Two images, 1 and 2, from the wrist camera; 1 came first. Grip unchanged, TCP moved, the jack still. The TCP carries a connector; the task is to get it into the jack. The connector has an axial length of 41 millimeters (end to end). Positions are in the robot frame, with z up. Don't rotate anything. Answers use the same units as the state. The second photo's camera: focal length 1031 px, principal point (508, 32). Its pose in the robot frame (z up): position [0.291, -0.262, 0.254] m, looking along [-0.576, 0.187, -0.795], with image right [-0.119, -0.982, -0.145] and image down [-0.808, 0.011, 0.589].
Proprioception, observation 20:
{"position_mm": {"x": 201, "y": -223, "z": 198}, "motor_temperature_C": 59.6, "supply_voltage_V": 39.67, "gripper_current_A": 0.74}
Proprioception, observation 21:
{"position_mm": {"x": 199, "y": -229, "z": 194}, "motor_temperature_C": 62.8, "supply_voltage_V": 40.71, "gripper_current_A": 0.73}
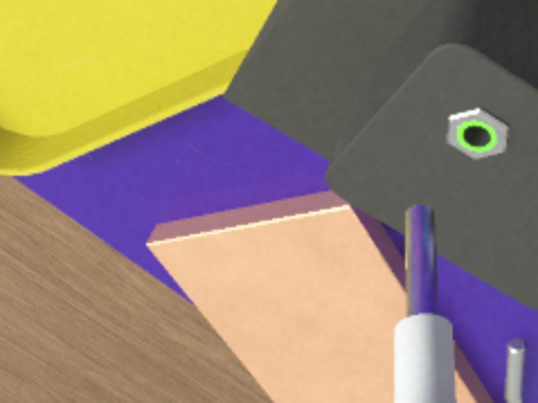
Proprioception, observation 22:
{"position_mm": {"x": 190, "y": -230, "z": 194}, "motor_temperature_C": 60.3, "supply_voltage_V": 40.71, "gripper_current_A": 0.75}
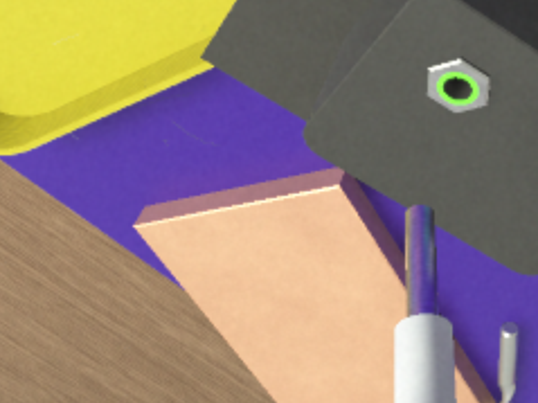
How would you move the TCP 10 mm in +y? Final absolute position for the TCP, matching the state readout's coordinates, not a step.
{"x": 190, "y": -220, "z": 194}
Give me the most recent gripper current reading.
0.75 A
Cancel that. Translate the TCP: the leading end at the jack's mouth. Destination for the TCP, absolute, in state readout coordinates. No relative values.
{"x": 191, "y": -231, "z": 169}
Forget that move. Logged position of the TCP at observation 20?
{"x": 201, "y": -223, "z": 198}
